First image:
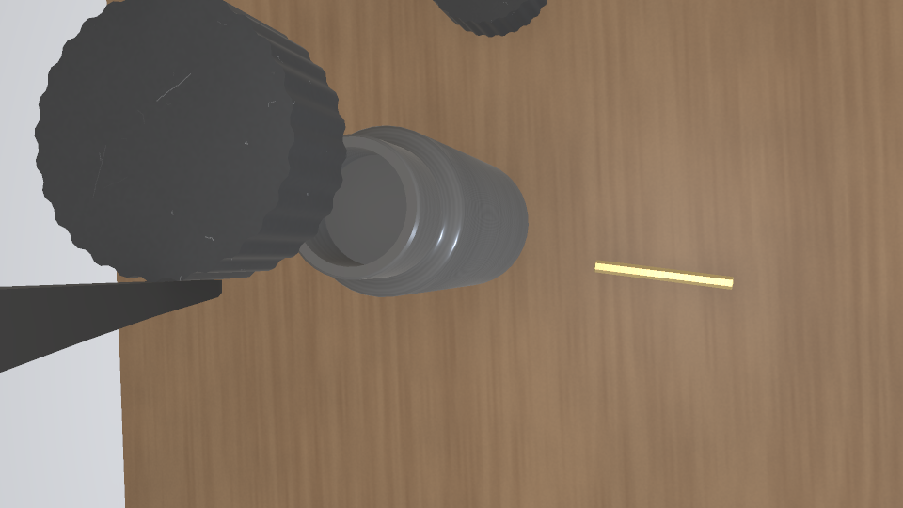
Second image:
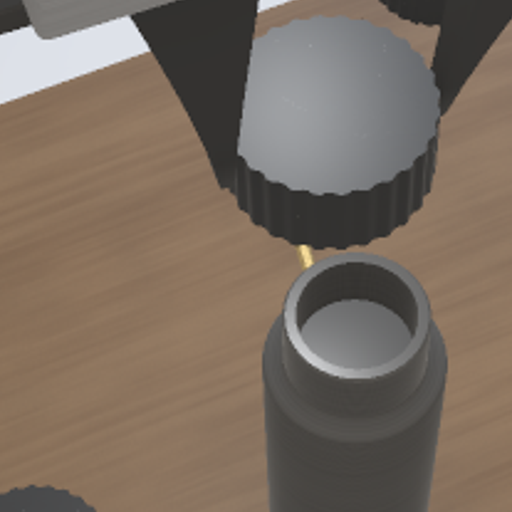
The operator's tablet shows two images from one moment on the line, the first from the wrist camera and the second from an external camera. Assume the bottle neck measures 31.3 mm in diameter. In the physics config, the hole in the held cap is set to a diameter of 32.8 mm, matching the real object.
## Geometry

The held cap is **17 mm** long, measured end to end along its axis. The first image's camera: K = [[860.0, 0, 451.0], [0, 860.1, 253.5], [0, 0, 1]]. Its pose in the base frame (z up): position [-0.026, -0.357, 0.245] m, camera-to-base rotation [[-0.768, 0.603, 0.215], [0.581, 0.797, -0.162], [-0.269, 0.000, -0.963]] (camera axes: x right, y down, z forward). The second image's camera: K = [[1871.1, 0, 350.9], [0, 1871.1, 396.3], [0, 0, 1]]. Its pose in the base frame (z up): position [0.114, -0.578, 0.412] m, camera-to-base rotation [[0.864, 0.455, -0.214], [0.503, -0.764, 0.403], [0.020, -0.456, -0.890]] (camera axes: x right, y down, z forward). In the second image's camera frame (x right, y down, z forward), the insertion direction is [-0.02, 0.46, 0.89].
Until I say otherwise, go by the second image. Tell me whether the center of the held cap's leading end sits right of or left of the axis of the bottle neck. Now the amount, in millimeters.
left, 6.2 mm
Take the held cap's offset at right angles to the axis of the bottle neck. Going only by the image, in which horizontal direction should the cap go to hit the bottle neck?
Rightward
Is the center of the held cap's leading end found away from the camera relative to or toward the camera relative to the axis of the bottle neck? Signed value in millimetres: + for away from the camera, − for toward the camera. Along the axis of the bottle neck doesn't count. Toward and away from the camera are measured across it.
0.5
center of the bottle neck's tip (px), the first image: (349, 206)
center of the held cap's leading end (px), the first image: (226, 150)
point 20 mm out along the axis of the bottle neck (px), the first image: (309, 201)
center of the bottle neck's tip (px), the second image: (357, 314)
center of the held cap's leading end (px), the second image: (329, 160)
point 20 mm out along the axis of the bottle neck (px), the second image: (359, 265)
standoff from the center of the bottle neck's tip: 55.4 mm
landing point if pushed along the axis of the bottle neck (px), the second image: (327, 311)
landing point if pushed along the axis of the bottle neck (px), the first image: (362, 180)
